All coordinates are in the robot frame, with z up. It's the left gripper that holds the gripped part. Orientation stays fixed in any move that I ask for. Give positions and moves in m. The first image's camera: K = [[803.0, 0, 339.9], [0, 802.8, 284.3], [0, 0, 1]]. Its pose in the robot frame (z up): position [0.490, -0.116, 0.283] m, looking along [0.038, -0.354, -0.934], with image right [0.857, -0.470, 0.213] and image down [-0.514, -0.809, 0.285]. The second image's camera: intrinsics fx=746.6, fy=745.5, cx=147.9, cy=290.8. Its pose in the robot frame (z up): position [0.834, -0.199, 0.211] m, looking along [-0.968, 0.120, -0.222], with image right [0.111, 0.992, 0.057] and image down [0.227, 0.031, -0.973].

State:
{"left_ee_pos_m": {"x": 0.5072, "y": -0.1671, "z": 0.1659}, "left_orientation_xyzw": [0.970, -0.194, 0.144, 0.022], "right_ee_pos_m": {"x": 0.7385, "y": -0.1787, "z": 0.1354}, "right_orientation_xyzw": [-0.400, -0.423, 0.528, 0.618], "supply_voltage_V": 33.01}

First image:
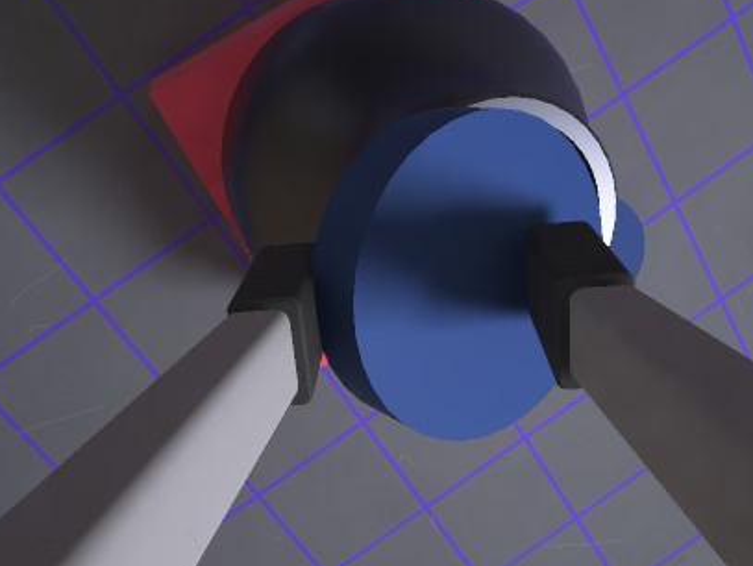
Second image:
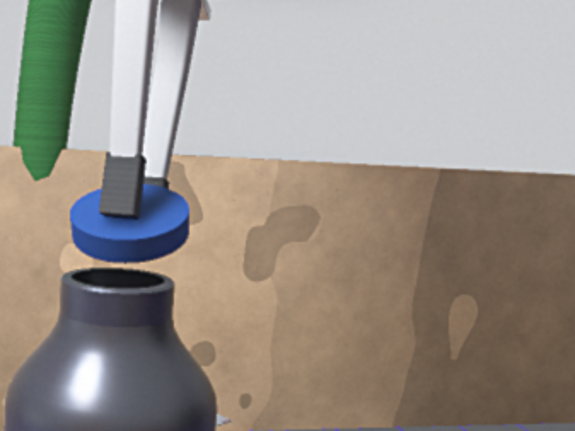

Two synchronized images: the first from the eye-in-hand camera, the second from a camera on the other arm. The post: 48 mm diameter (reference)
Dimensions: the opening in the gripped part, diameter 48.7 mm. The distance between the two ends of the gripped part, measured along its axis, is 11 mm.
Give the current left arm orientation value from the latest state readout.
[0.970, -0.194, 0.144, 0.022]
